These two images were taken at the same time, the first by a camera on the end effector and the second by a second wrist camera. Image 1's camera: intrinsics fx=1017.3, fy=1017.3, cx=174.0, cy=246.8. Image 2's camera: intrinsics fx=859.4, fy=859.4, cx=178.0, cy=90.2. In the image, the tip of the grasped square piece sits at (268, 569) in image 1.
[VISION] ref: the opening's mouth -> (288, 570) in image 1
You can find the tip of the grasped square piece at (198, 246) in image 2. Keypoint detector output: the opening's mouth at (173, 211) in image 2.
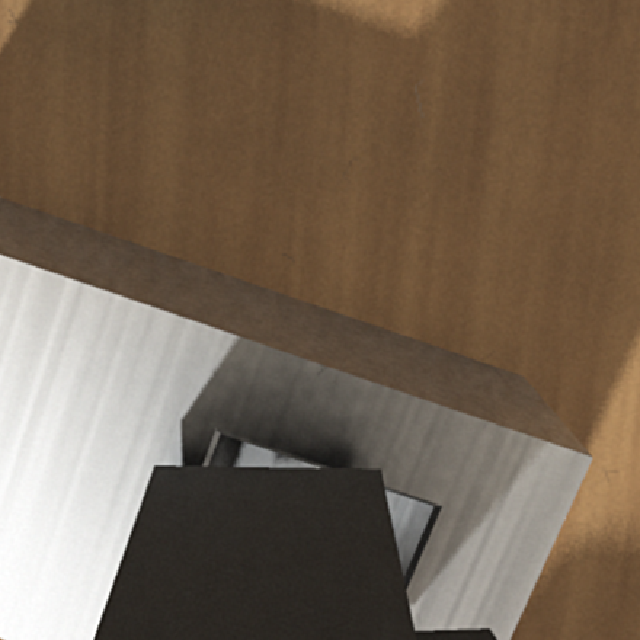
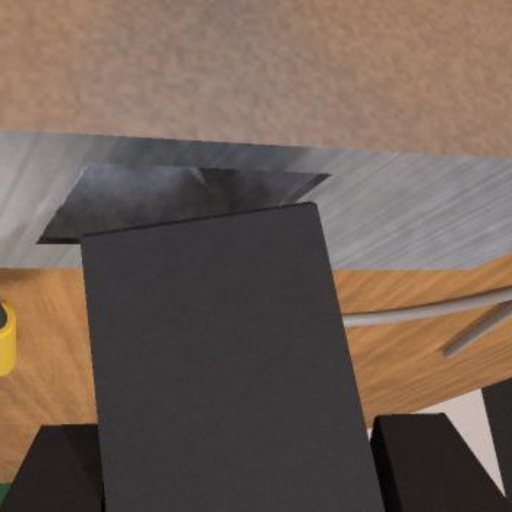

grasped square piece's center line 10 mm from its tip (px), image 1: (265, 622)
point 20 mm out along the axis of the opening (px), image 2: (191, 411)
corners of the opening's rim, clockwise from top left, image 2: (92, 165), (324, 175), (233, 245), (41, 242)
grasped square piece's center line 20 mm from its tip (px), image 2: (229, 448)
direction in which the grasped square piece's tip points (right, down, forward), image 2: [-0.14, -0.90, 0.42]
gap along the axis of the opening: 0.0035 m
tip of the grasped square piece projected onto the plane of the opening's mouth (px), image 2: (194, 215)
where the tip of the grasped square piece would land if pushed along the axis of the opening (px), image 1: (267, 553)
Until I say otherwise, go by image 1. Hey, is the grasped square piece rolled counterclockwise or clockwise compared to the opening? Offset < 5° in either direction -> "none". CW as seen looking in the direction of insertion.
counterclockwise
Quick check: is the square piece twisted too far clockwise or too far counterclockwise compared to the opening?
counterclockwise
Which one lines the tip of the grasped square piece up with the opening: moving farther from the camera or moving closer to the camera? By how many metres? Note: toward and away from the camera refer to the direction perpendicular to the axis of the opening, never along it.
farther, 0.0021 m
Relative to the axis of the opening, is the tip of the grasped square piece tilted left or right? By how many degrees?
right, 3°
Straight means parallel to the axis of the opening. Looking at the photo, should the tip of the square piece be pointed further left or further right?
It should be pointed further left.
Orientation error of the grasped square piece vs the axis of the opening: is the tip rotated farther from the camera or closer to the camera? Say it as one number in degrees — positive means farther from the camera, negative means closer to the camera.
+1
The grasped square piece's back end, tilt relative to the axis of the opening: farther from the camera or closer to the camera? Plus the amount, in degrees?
closer, 1°
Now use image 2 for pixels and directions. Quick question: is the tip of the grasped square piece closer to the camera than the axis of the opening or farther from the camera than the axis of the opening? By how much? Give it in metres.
farther, 0.0020 m
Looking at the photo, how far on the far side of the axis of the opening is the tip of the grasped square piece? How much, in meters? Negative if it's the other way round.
+0.0020
